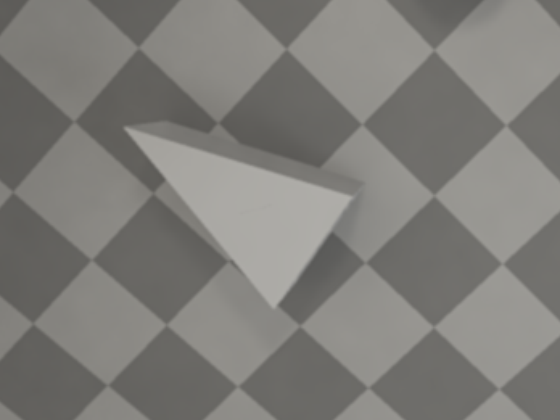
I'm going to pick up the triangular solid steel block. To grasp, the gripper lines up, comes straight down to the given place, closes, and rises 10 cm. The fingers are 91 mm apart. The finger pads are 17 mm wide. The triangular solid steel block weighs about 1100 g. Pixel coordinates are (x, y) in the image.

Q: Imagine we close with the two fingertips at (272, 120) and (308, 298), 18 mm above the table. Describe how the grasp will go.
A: It slips out of the fingers as they lift.
